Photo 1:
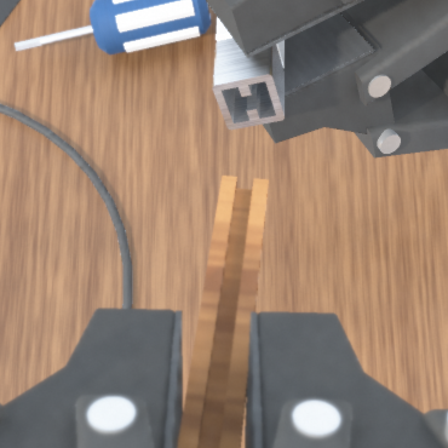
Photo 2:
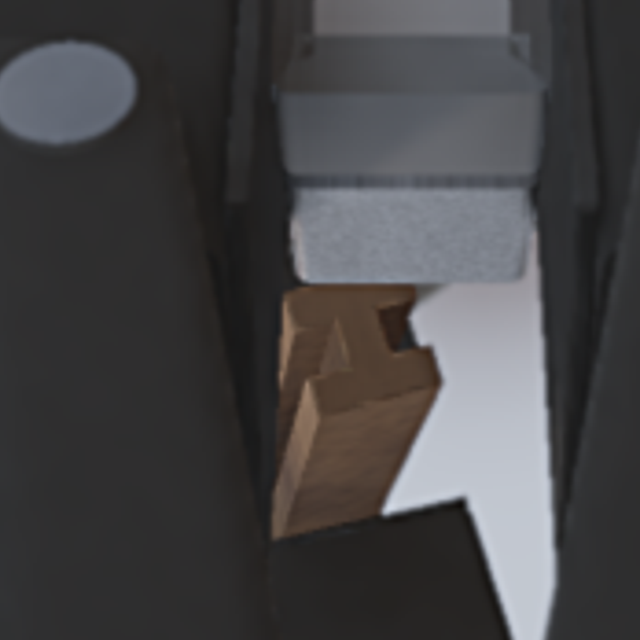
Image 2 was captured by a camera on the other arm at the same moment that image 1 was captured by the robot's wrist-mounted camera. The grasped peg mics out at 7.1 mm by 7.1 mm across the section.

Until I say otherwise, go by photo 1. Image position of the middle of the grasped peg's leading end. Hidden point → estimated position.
(244, 194)

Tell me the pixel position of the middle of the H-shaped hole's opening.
(249, 103)

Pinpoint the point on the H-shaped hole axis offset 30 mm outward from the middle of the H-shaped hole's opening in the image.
(244, 235)

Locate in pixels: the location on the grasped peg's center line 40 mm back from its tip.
(214, 412)

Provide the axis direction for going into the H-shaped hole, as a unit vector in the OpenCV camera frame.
[0.04, -0.80, 0.60]

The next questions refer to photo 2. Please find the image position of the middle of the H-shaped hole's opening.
(411, 171)

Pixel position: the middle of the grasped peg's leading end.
(363, 337)

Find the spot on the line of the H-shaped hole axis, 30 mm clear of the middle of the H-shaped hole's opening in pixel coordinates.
(411, 360)

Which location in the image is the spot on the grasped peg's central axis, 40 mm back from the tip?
(311, 488)

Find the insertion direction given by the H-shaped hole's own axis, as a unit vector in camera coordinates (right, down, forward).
[0.00, -0.50, -0.87]

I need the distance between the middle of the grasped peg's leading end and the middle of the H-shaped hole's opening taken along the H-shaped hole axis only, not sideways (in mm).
23.9 mm

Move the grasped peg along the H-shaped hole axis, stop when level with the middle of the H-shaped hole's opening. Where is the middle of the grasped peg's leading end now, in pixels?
(354, 182)

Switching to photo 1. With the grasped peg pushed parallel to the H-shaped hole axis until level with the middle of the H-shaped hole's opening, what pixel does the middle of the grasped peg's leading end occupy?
(248, 91)

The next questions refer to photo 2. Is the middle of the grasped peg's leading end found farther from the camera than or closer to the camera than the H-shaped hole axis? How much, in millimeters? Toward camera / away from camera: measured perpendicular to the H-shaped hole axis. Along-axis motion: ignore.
Closer, 0.4 mm

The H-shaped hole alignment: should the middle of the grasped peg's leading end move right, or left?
Right

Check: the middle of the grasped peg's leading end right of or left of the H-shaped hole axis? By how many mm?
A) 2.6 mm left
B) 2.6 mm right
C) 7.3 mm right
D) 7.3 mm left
A

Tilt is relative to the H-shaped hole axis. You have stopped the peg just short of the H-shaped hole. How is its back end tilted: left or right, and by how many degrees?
Left, 6°

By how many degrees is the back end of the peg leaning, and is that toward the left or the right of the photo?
6°, toward the left.

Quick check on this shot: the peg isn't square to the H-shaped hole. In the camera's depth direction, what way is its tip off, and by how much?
Toward the camera, 2°

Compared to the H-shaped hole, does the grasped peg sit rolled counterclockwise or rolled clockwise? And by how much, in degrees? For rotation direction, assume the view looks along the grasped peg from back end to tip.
Clockwise, 17°

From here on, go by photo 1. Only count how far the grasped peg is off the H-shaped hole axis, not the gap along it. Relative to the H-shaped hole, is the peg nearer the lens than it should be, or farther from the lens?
Nearer

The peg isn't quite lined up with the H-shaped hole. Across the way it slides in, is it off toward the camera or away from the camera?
toward
